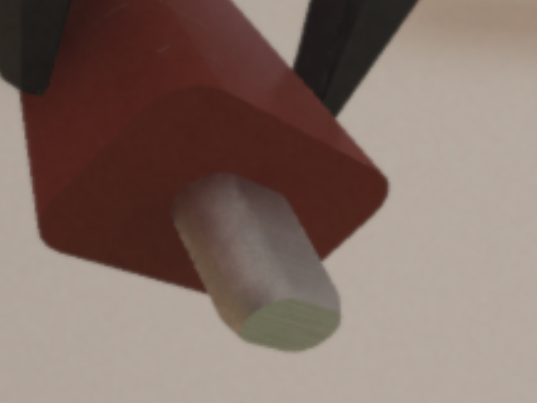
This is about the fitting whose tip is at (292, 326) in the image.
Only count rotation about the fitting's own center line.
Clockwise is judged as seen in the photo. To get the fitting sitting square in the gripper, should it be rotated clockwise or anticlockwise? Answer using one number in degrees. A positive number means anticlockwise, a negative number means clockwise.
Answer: 14
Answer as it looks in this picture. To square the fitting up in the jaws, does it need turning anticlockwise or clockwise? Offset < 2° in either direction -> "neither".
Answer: Anticlockwise
